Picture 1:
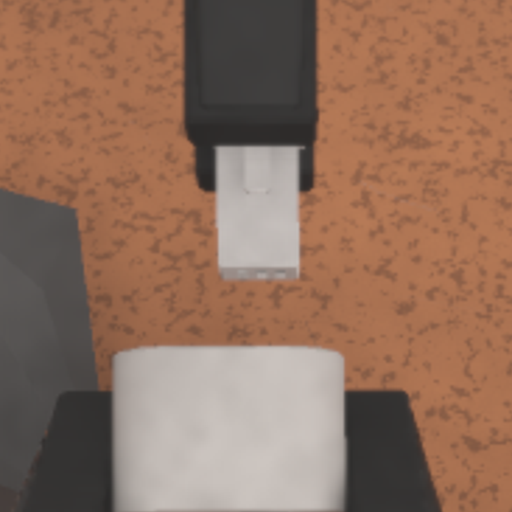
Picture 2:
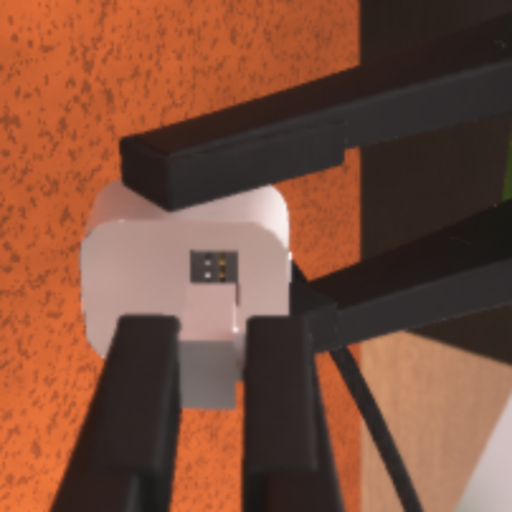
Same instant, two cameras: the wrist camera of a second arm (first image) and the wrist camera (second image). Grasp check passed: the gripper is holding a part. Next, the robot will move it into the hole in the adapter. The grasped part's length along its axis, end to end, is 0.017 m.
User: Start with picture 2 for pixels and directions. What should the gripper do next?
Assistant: It's lined up and straight, so push it straight in.
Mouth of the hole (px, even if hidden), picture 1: (259, 363)
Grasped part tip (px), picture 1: (259, 273)
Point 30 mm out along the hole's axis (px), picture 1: (257, 85)
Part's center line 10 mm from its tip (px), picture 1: (258, 181)
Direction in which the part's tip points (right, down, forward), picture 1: [0.01, 1.00, -0.07]
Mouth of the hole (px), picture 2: (214, 278)
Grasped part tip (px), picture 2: (212, 310)
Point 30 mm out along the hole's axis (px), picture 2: (205, 392)
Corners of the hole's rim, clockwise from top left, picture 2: (189, 250), (238, 250), (239, 306), (191, 305)
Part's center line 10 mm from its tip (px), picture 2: (208, 348)
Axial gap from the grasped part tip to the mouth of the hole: 9.6 mm
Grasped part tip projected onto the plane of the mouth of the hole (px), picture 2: (214, 278)
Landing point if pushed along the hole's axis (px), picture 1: (259, 363)
